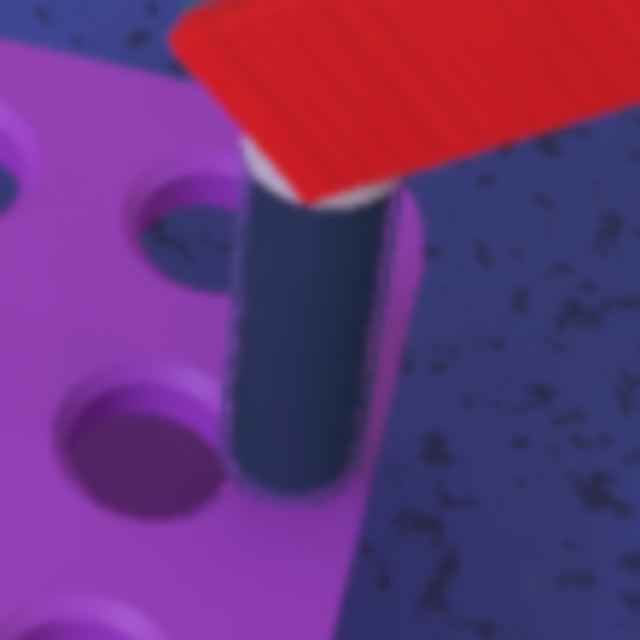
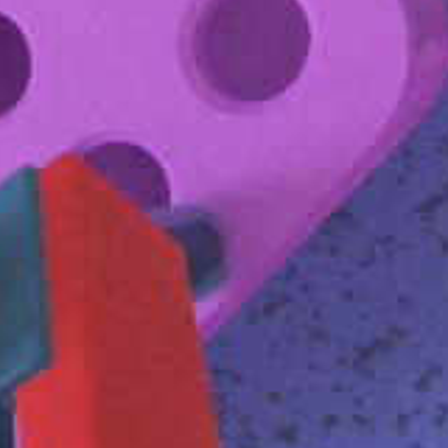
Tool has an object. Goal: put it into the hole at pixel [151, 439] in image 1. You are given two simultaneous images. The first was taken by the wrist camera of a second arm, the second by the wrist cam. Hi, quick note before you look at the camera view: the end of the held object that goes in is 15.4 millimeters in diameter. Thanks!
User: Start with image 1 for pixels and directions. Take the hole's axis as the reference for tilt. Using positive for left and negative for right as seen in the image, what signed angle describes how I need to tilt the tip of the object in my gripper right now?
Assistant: 3°

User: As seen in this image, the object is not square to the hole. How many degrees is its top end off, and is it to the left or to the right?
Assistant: 3 degrees, to the left

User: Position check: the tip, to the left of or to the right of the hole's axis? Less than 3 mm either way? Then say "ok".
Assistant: Right

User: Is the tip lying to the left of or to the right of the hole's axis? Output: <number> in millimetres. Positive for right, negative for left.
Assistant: +14.6

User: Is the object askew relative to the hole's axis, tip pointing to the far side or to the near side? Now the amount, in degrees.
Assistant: Near side, 3 deg

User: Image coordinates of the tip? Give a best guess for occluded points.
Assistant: (289, 454)

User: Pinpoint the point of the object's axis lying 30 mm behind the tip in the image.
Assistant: (311, 267)

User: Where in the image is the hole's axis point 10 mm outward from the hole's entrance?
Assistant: (159, 384)

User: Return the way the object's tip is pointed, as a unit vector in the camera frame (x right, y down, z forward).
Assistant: [0.05, 0.49, 0.87]

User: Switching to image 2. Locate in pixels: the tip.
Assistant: (186, 253)

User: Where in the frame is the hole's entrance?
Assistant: (113, 198)

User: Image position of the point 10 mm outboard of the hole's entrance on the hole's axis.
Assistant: (90, 206)

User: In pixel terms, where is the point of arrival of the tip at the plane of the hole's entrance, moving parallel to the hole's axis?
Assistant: (187, 252)

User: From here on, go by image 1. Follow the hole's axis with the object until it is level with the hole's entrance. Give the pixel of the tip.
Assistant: (288, 458)

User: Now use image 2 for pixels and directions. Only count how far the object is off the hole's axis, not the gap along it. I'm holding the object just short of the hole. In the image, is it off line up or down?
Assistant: down
